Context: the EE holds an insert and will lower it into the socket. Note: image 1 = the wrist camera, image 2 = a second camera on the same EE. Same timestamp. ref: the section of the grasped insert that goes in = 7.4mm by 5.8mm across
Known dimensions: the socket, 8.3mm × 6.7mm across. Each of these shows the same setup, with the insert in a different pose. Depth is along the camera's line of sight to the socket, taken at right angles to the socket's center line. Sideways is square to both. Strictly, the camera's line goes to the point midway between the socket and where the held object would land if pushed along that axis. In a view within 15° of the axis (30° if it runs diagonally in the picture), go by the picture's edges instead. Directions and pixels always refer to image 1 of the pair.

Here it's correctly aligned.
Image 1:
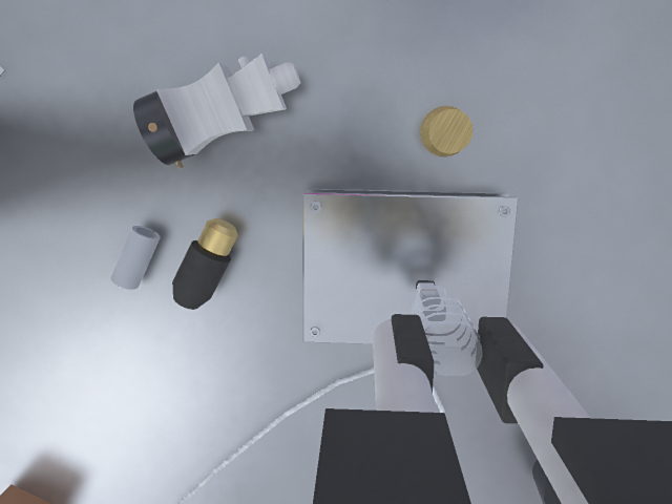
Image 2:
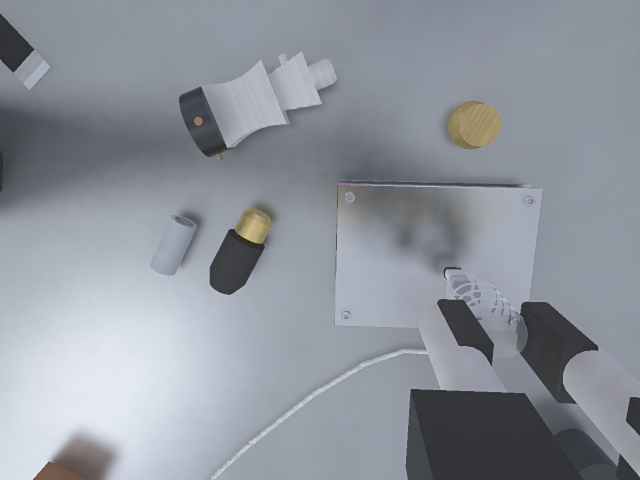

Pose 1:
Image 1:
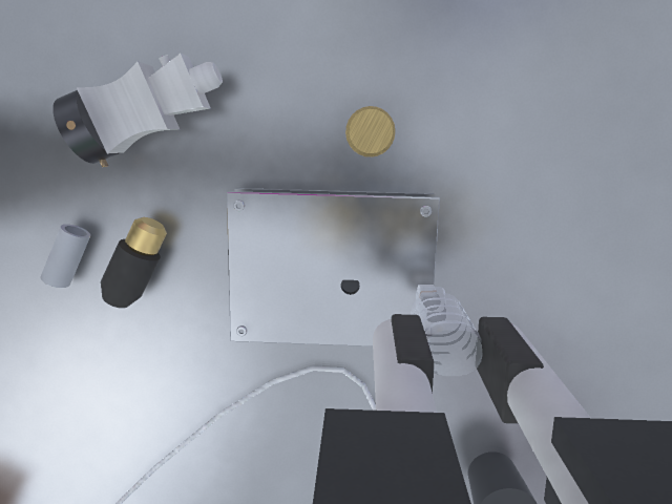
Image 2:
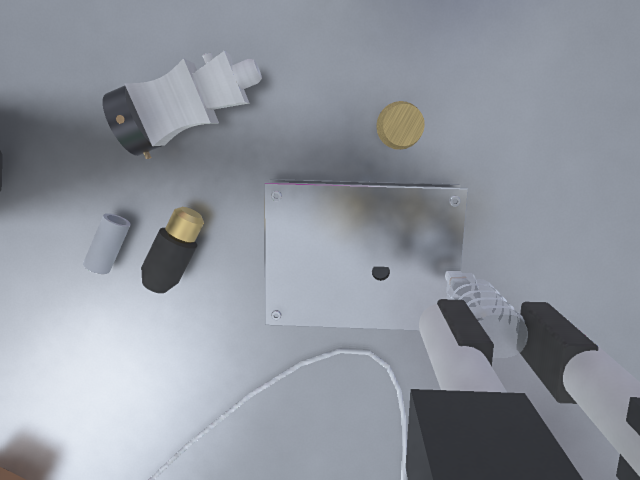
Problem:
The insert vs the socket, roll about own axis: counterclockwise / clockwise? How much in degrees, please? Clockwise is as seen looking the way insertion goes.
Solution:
3 degrees counterclockwise

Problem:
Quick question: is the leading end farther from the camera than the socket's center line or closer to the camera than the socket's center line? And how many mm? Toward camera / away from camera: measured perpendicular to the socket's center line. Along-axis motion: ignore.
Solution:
6.7 mm farther

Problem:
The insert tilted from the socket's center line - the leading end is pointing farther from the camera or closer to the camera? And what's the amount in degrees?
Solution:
0 degrees

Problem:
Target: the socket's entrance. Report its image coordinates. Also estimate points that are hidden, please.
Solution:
(350, 285)

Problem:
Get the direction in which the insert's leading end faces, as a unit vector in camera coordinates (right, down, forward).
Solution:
[0.04, -0.21, 0.98]

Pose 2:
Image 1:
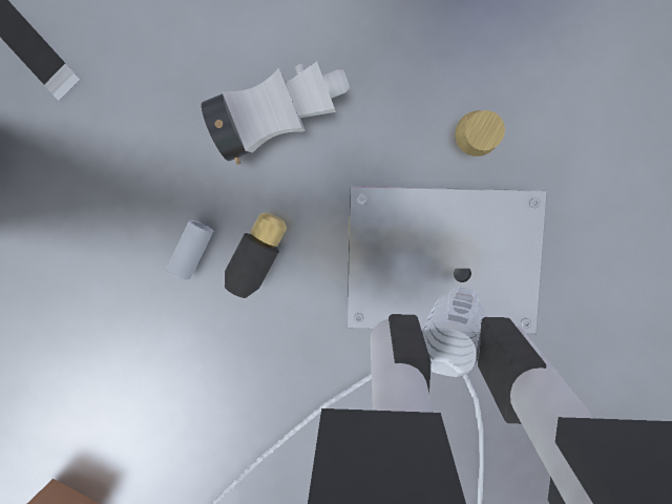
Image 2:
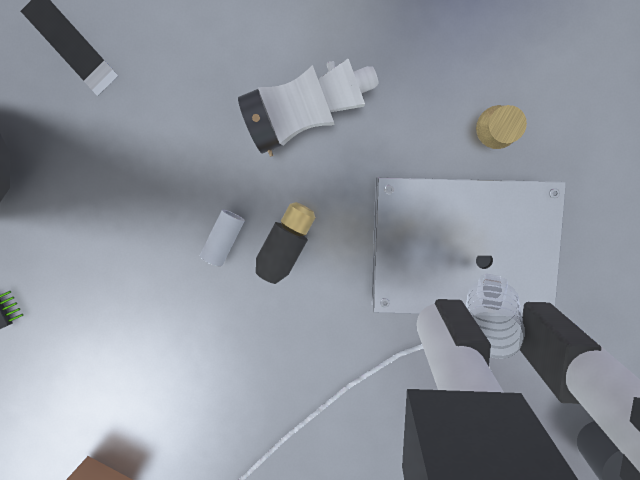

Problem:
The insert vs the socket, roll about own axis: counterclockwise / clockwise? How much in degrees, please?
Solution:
5 degrees clockwise

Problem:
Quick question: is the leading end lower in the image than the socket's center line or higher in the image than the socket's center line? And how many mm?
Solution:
4.4 mm lower

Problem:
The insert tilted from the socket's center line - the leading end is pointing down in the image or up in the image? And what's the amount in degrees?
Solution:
4 degrees up

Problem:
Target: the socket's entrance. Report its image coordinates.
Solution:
(462, 273)

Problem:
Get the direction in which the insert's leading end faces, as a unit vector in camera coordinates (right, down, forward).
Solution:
[0.32, -0.19, 0.93]

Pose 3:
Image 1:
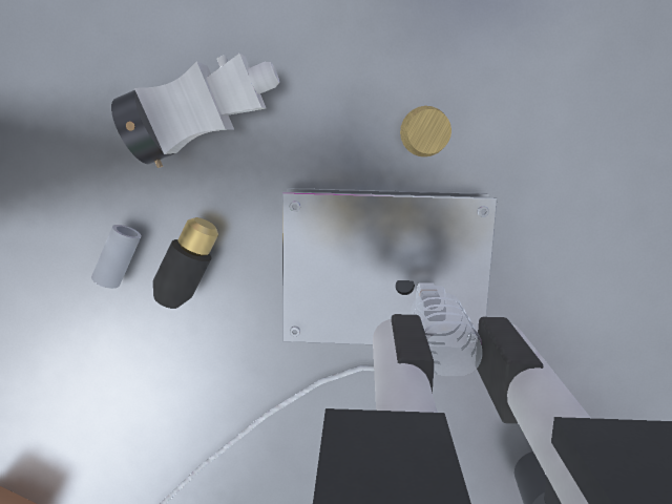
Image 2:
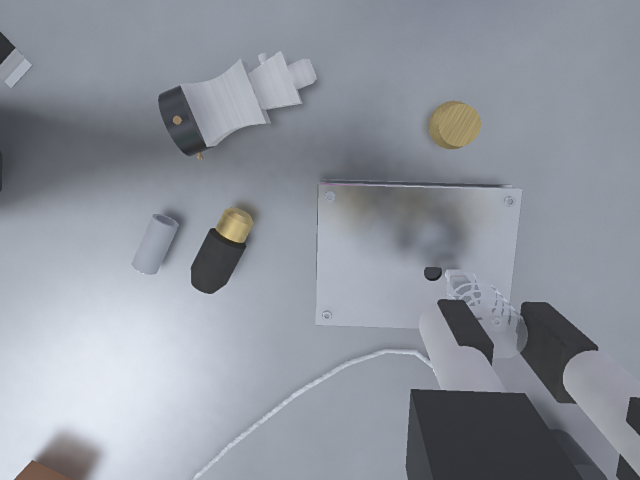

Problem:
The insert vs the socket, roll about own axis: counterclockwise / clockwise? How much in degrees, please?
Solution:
1 degree counterclockwise

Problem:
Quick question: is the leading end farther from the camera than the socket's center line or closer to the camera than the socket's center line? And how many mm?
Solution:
3.0 mm farther

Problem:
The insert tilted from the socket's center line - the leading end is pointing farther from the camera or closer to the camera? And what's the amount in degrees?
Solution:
0 degrees

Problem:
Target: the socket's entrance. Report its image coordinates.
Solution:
(404, 286)

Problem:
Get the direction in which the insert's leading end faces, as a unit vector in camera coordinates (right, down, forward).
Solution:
[0.04, -0.23, 0.97]
